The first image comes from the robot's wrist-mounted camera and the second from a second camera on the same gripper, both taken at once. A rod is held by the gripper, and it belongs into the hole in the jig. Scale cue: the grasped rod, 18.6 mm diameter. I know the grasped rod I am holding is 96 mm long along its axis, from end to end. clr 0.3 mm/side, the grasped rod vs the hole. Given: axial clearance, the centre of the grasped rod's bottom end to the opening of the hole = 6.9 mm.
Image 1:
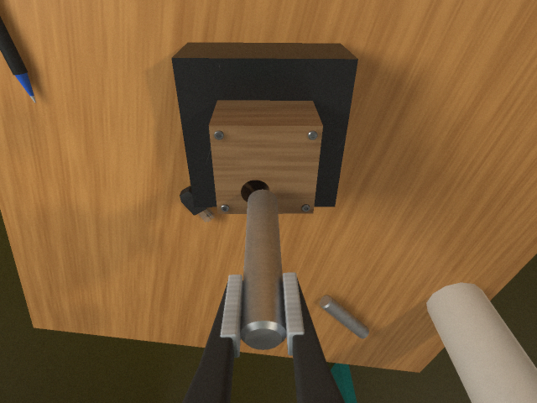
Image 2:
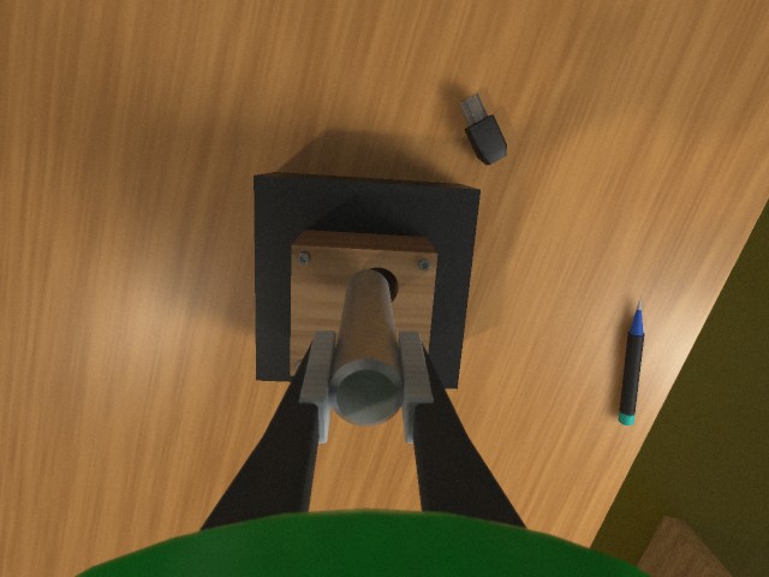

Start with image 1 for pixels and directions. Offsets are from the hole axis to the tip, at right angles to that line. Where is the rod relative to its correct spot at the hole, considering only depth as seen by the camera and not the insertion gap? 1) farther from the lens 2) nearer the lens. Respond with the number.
1
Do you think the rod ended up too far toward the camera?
No
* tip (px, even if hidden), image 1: x=262, y=200
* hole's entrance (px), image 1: x=255, y=192
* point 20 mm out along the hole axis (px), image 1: x=255, y=211
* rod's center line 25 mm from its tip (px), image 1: x=262, y=225
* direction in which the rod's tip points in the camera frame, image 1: [-0.02, -0.58, 0.82]
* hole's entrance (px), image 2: x=377, y=287
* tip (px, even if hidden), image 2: x=367, y=289
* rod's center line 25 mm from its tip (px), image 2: x=367, y=306
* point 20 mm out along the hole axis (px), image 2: x=378, y=300
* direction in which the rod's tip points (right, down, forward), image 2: [-0.03, -0.27, 0.96]
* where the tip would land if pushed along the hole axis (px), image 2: x=367, y=284
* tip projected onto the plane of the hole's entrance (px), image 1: x=262, y=194
